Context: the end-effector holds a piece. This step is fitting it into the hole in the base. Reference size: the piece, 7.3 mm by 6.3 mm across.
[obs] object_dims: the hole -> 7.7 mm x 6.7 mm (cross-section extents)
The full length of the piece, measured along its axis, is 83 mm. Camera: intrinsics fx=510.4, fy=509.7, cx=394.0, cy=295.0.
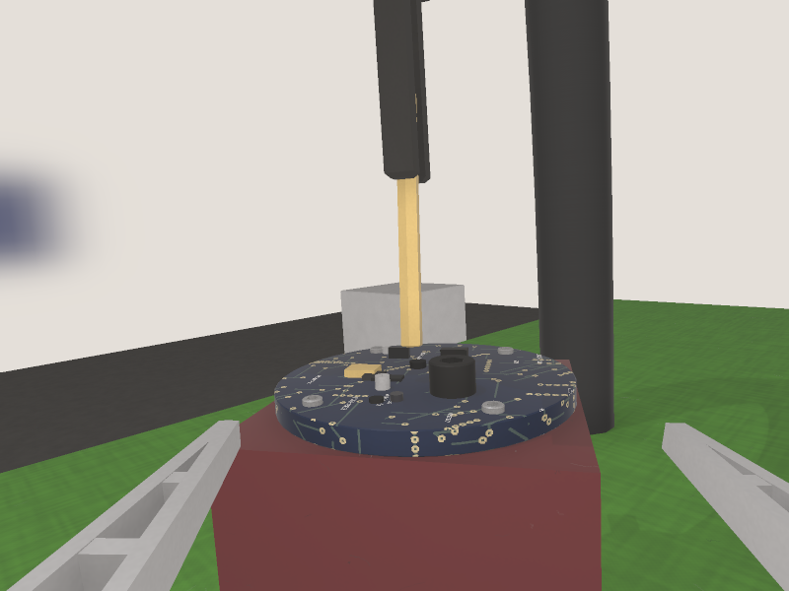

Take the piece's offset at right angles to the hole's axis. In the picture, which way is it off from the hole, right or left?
left
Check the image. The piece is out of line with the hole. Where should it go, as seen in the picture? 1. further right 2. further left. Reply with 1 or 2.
1
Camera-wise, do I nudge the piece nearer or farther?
nearer
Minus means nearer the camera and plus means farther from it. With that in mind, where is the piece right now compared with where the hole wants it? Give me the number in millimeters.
+12 mm
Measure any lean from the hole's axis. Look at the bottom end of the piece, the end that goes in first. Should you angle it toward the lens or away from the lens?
away
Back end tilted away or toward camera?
away
